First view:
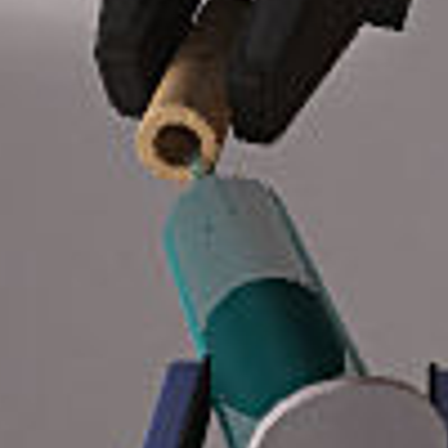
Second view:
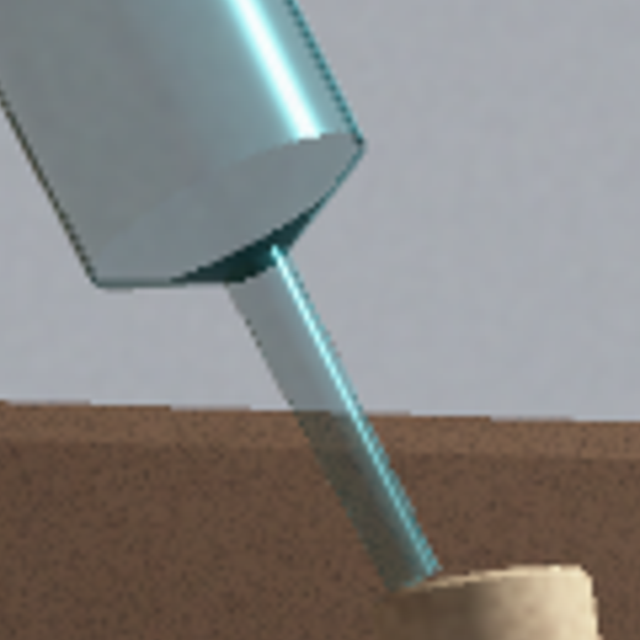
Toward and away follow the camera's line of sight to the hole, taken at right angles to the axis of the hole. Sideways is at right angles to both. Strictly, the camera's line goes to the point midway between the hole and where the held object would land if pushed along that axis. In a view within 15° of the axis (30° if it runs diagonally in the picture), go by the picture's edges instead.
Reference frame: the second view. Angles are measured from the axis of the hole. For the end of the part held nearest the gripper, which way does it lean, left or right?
left

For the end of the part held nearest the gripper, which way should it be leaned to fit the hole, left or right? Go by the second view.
right

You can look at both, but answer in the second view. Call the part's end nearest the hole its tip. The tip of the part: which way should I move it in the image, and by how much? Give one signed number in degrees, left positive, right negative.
19°

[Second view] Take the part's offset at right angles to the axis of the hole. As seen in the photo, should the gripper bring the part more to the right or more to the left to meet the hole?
It should bring it more to the right.

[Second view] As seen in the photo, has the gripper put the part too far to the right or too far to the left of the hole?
It has put it too far to the left.

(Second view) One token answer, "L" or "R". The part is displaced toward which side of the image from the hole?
L

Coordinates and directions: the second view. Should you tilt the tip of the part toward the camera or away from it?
toward

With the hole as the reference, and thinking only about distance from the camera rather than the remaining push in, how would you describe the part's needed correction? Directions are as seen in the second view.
Closer to the camera
